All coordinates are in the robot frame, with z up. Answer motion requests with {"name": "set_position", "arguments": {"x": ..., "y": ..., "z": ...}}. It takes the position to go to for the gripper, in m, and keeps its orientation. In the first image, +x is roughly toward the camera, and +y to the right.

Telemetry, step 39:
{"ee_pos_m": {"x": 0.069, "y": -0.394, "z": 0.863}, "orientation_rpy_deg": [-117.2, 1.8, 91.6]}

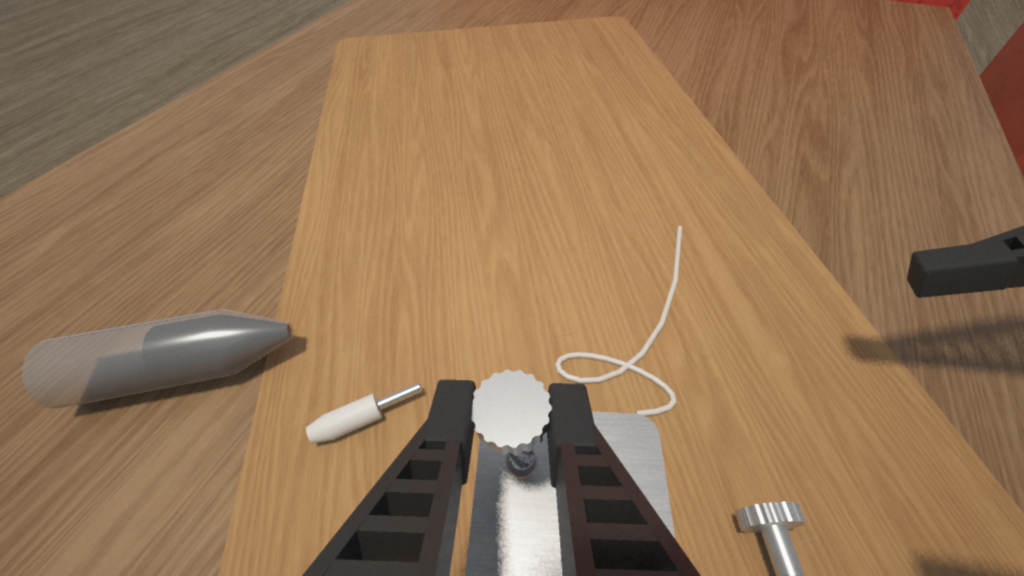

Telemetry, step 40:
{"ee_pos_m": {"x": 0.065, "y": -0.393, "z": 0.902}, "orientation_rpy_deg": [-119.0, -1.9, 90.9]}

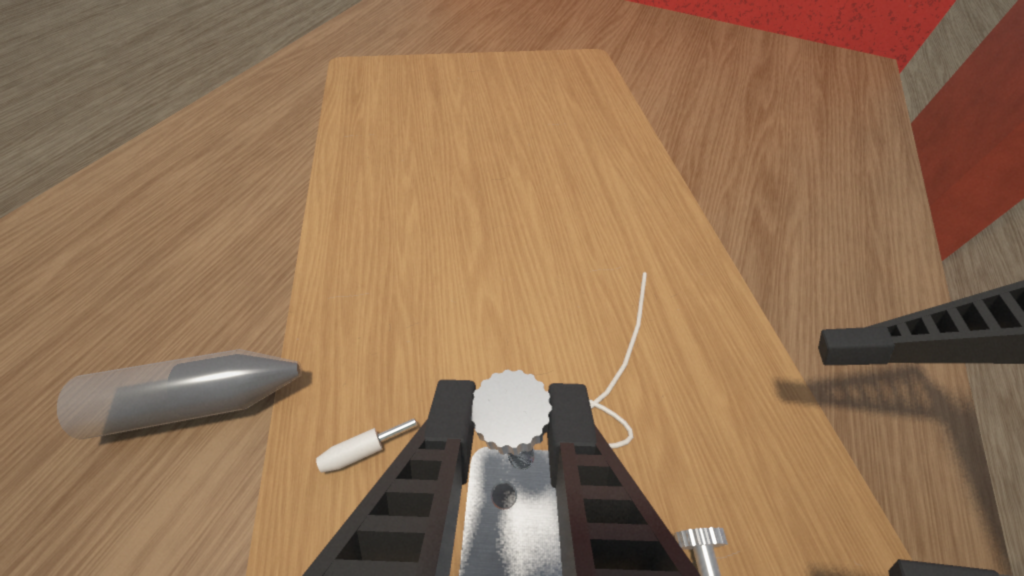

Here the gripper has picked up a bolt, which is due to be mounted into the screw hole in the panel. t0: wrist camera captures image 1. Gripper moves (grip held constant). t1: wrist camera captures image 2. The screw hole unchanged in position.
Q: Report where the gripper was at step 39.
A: {"x": 0.069, "y": -0.394, "z": 0.863}
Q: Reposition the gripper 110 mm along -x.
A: {"name": "set_position", "arguments": {"x": -0.045, "y": -0.393, "z": 0.902}}
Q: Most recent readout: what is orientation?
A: [-119.0, -1.9, 90.9]
